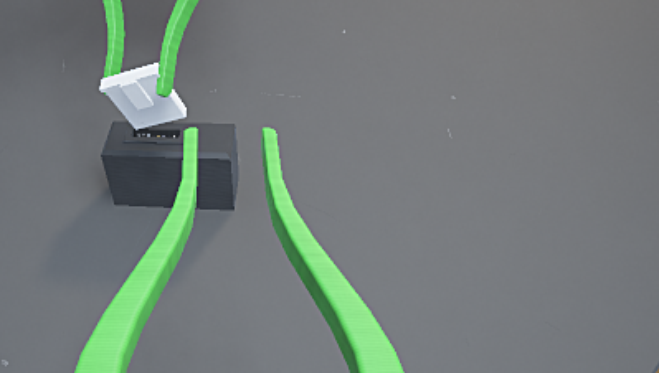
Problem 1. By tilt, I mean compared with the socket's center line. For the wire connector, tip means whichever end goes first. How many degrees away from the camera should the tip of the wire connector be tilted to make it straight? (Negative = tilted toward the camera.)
-7°

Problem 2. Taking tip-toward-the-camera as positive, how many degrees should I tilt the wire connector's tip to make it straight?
7 degrees

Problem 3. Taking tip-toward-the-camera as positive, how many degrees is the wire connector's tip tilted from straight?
-7 degrees

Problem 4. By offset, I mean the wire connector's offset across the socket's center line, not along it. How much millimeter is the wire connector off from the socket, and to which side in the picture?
3 mm to the right

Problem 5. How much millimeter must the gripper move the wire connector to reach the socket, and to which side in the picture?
3 mm to the left

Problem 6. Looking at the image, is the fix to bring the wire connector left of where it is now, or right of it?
The fix is to bring it left.

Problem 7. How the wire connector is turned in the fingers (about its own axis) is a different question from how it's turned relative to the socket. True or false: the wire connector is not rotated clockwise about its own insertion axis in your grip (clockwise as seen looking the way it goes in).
True

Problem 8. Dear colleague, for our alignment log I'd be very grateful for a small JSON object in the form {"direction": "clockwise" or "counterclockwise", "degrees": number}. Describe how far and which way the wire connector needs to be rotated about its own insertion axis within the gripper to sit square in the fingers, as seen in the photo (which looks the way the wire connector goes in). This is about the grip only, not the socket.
{"direction": "clockwise", "degrees": 18}

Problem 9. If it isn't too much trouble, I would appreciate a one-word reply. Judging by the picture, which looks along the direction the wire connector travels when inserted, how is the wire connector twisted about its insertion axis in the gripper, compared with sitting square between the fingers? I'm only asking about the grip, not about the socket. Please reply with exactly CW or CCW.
CCW

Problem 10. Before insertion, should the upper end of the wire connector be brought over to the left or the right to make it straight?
right

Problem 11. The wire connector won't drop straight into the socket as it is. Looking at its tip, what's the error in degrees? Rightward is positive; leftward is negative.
+20°

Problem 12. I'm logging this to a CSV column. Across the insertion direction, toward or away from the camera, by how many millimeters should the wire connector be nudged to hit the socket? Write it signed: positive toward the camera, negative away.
-29

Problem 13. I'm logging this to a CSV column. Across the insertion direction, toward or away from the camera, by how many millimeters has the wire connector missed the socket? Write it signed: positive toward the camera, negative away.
29
